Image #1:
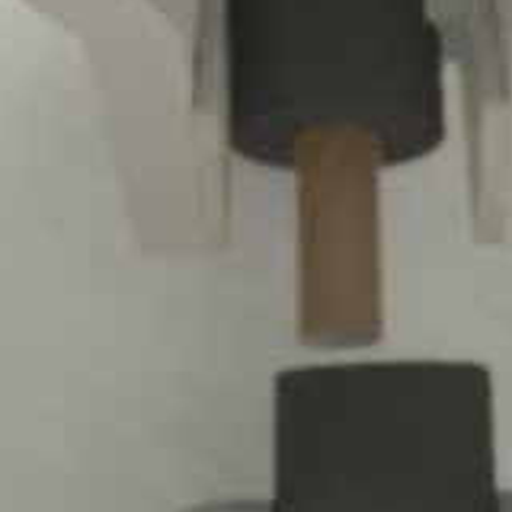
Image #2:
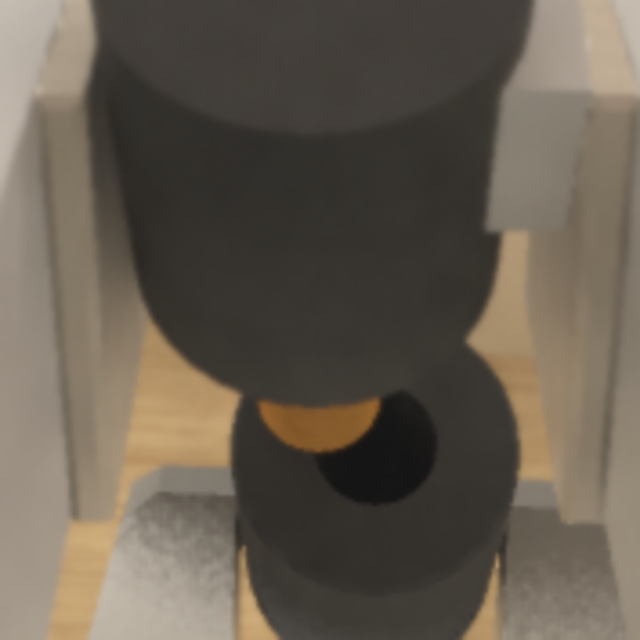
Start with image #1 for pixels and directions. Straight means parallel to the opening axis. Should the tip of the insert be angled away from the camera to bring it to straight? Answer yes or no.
yes
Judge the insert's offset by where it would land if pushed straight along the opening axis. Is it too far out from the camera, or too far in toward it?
Too far out from the camera, 1.8 mm.
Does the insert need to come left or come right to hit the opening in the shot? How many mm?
Right, 3.4 mm
